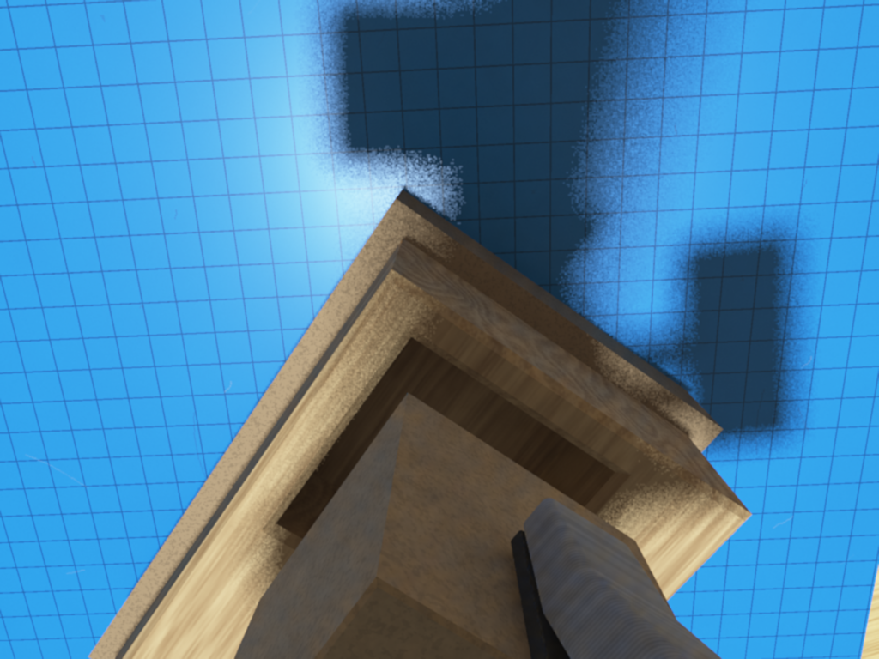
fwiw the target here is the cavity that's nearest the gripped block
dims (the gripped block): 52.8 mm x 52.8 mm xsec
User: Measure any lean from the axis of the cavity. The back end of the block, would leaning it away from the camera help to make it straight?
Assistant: Yes
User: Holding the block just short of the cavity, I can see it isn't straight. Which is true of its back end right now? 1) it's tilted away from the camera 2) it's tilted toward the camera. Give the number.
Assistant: 2
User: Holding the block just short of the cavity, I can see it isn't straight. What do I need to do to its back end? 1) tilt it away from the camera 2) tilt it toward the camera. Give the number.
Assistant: 1
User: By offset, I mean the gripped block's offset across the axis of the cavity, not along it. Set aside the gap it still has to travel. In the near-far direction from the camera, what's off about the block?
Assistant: It's too far from the camera.
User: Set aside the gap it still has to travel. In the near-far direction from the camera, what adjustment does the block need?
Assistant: Move it nearer the camera.
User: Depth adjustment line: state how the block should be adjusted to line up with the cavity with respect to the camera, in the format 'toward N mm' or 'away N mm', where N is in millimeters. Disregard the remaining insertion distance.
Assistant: toward 5 mm
